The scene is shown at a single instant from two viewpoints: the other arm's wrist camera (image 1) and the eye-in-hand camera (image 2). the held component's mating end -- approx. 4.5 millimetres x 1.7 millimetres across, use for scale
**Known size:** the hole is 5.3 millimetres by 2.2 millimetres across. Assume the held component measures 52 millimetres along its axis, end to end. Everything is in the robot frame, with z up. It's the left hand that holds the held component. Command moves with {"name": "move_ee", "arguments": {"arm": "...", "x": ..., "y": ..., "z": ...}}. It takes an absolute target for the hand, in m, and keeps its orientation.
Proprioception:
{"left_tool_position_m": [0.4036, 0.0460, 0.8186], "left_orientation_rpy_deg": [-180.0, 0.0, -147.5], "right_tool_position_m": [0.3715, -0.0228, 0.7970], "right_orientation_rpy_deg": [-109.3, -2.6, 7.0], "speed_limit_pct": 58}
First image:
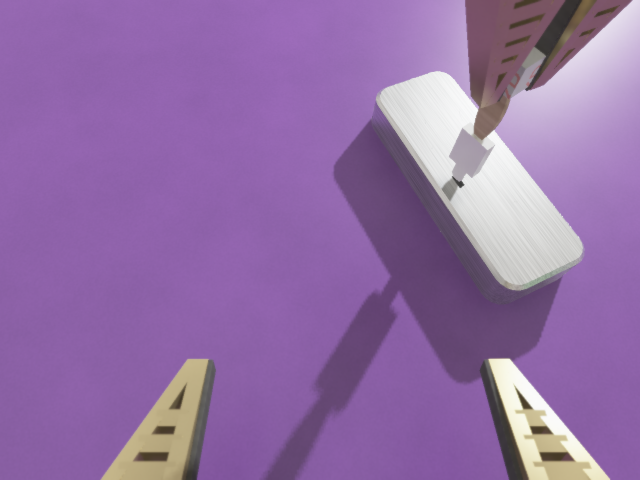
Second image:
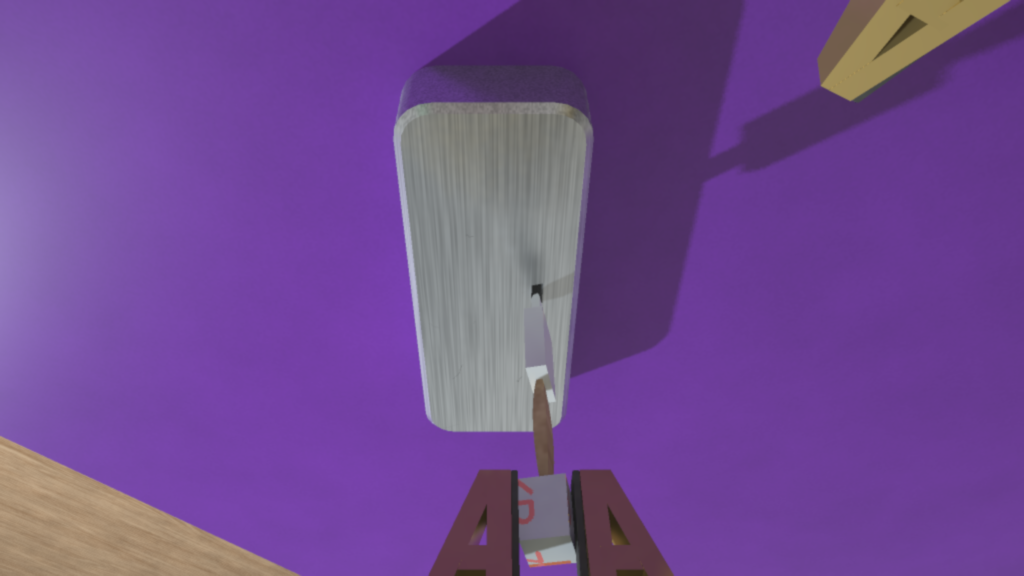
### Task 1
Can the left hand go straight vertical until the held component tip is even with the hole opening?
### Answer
{"name": "move_ee", "arguments": {"arm": "left", "x": 0.4036, "y": 0.0460, "z": 0.8185}}
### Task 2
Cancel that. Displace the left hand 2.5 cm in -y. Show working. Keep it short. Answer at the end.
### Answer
Now at [0.4036, 0.0460, 0.8186]
Move by [0.0000, -0.0250, 0.0000]
x: 0.4036 + 0.0000 = 0.4036
y: 0.0460 - 0.0250 = 0.0210
z: 0.8186 + 0.0000 = 0.8186
=> {"name": "move_ee", "arguments": {"arm": "left", "x": 0.4036, "y": 0.0210, "z": 0.8186}}
